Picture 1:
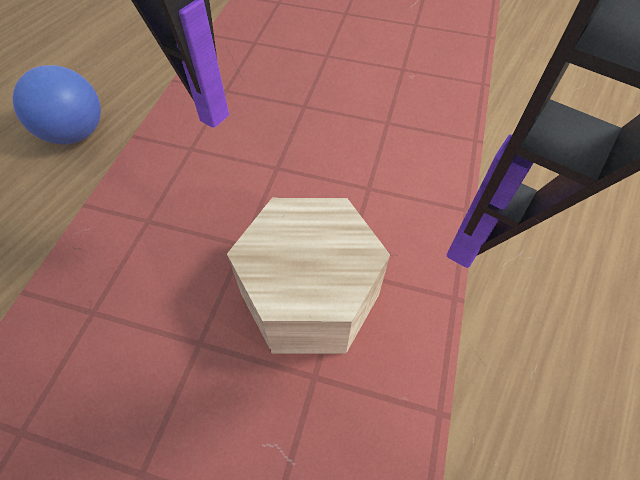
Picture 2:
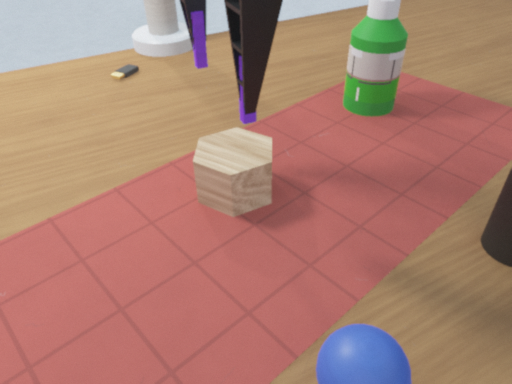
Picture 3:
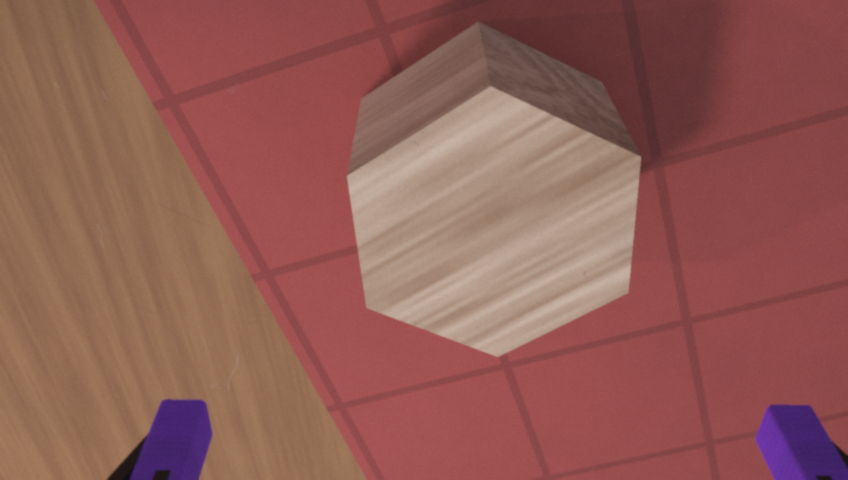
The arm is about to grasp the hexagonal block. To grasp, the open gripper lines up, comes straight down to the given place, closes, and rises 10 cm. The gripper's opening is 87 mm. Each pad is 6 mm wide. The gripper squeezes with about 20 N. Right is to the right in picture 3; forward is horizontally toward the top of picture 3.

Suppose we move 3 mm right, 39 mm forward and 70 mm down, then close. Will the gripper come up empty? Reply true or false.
true

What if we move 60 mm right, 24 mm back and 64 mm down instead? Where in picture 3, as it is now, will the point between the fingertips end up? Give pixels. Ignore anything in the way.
(706, 293)

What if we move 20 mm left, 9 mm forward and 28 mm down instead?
(369, 271)

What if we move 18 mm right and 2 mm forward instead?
(603, 410)

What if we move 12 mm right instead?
(559, 419)

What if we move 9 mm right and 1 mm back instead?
(539, 426)

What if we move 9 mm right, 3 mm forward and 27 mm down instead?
(522, 301)
